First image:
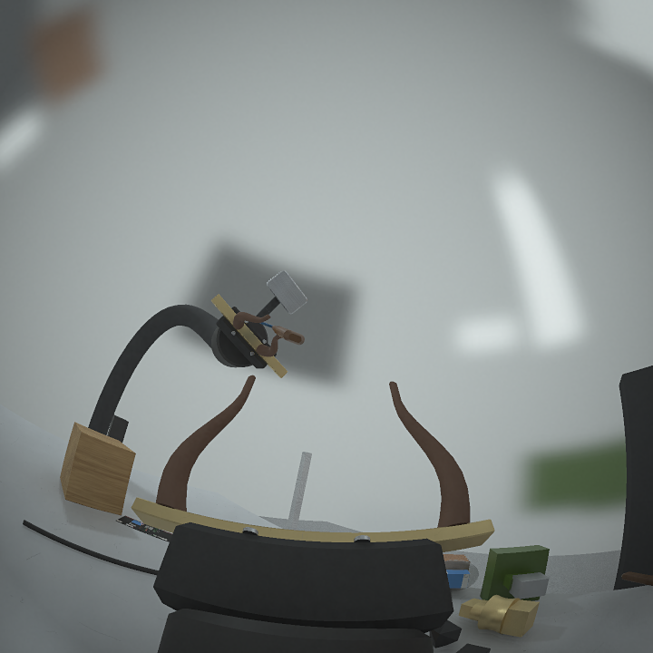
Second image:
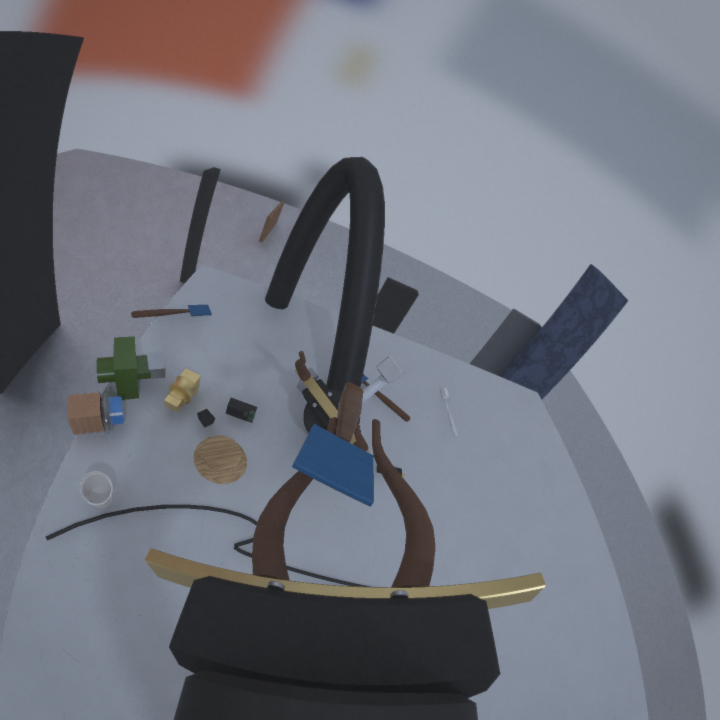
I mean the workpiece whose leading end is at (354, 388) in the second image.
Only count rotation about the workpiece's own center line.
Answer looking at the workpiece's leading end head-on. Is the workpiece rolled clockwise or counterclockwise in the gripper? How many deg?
counterclockwise, 27°

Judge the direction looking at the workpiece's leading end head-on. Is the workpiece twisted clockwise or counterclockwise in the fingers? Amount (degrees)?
counterclockwise, 27°
